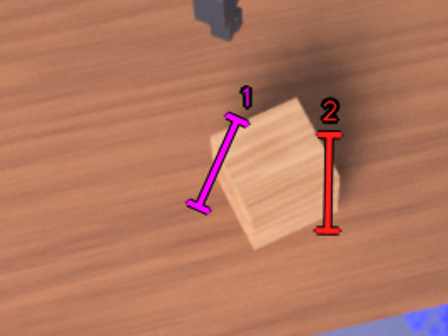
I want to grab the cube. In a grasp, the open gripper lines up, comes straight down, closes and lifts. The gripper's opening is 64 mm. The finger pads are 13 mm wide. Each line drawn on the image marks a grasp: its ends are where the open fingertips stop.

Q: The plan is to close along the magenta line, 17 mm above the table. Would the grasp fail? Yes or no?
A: Yes
